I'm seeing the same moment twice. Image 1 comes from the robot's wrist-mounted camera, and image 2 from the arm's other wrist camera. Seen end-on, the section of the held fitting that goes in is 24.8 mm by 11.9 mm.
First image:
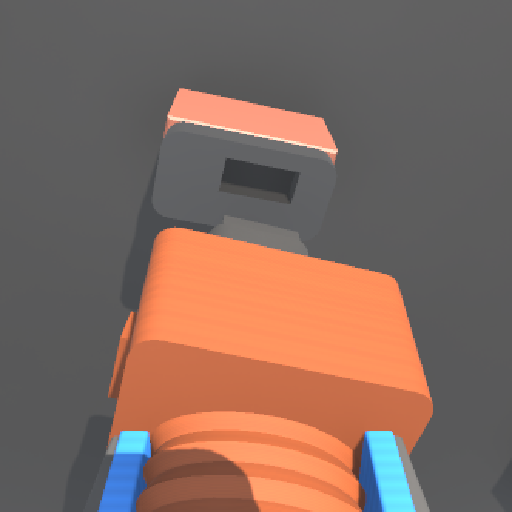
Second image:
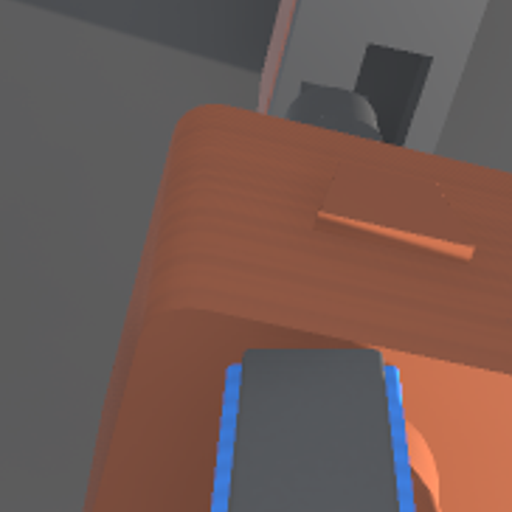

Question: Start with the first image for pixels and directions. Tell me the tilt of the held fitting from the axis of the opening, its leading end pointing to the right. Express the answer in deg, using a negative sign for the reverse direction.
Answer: 2
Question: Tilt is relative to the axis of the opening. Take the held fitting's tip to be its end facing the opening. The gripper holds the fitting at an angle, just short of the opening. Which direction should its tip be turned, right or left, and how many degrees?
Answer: Left, 2 degrees
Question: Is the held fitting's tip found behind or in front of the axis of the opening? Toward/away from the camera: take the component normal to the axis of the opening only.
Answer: behind
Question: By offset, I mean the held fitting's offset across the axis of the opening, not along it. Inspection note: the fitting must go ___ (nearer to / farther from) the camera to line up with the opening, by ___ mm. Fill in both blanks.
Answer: Nearer to, 13.1 mm
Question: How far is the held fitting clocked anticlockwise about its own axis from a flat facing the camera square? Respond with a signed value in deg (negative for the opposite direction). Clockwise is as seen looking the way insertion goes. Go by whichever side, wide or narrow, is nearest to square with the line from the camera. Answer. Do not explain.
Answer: -15
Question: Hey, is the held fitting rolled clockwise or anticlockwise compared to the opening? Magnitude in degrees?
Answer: clockwise, 2°
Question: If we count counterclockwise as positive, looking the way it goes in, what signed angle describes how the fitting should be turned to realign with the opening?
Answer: 2°
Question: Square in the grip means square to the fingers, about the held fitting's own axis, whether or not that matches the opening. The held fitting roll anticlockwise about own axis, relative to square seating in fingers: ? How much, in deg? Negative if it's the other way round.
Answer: -15
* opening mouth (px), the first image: (259, 181)
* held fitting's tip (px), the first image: (256, 237)
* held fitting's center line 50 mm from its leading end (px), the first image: (256, 361)
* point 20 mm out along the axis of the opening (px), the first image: (261, 211)
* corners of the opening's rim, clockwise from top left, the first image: (226, 157), (300, 172), (290, 204), (218, 191)
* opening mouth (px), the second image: (382, 106)
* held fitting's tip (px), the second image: (315, 143)
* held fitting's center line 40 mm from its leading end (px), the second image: (316, 311)
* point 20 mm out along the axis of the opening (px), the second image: (391, 169)
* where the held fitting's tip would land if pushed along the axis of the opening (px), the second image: (315, 100)
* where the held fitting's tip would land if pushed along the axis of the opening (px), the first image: (255, 215)
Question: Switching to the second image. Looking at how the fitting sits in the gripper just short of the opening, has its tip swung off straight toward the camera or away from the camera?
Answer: Its tip has swung 2° away from the camera.
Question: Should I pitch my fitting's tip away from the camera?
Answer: No.
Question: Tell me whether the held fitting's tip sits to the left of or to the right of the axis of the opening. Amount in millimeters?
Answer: left, 13.0 mm
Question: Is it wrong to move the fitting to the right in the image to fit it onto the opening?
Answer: No
